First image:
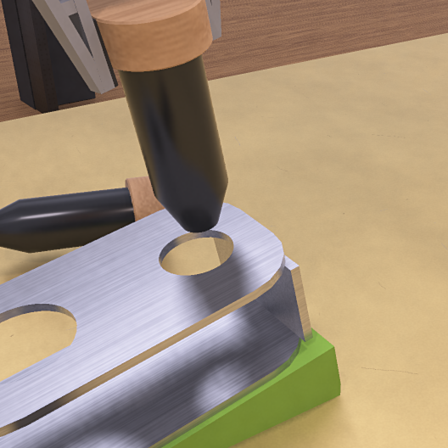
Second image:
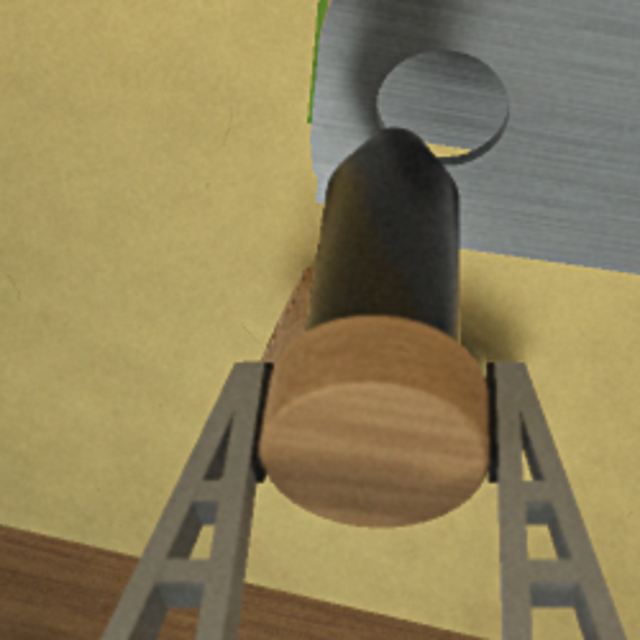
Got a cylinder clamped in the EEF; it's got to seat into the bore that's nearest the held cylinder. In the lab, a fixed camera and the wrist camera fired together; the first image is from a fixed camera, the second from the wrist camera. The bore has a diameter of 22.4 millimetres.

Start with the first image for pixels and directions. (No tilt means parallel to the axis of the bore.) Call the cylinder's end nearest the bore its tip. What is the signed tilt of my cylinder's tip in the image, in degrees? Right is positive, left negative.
-2°

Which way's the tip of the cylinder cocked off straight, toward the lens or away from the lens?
Away

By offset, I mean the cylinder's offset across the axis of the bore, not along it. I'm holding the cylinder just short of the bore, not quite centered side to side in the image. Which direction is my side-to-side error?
Rightward.

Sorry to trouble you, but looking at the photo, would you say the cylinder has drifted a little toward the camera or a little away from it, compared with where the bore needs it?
away

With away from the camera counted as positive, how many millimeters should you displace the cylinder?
-9.5 mm

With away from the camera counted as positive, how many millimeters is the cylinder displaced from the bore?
9.5 mm
